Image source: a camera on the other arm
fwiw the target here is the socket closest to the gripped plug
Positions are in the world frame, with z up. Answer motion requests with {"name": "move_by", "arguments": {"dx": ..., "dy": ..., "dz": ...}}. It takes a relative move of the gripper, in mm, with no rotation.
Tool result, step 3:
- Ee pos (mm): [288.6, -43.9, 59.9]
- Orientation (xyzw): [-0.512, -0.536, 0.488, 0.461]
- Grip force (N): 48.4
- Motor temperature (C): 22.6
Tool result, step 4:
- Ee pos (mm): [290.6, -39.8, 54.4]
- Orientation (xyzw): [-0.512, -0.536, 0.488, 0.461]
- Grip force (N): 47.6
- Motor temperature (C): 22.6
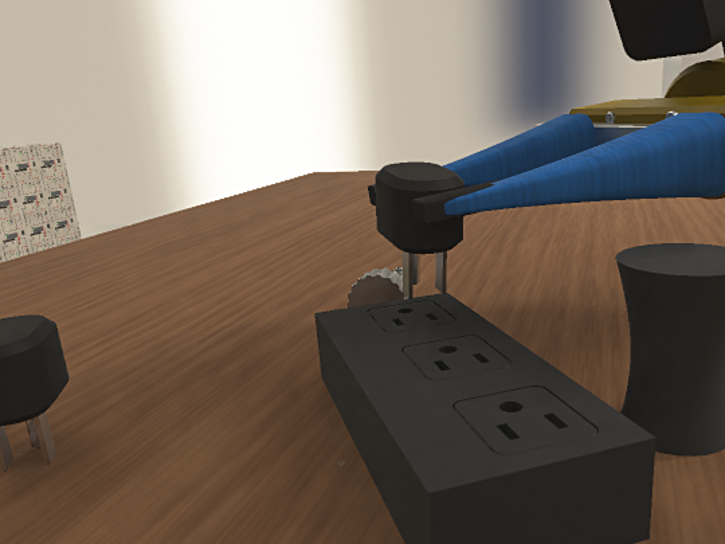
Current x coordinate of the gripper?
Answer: 290.6

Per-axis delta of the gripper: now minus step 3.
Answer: [2.0, 4.1, -5.5]
